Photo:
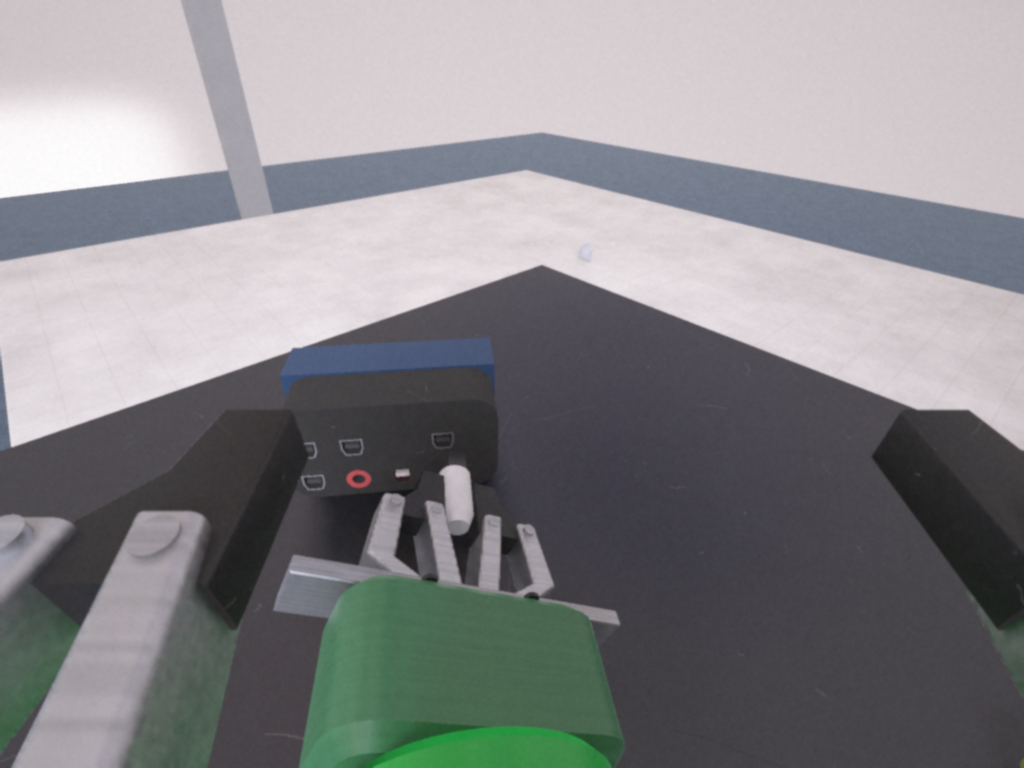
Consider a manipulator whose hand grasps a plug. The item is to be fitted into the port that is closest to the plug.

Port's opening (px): (443, 440)
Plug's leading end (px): (453, 456)
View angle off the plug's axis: 42°
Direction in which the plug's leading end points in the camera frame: [-0.13, -0.56, 0.82]
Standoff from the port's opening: 15.2 mm
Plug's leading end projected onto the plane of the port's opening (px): (452, 434)

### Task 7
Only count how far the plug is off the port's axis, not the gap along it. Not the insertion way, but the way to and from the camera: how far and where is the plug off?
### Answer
3.7 mm too close to the camera

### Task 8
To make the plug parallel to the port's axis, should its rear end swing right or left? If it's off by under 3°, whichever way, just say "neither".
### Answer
neither

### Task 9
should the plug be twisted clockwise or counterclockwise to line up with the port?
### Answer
counterclockwise

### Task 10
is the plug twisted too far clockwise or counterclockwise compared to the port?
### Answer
clockwise

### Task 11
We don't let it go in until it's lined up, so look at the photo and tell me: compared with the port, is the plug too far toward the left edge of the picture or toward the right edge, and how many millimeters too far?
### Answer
Toward the right edge, 4.3 mm

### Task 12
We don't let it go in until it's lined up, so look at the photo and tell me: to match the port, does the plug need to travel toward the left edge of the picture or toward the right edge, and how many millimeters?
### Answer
Toward the left edge, 4.3 mm

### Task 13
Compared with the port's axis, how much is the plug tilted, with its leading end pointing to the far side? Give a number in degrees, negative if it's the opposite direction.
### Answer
0
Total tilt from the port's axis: 0°
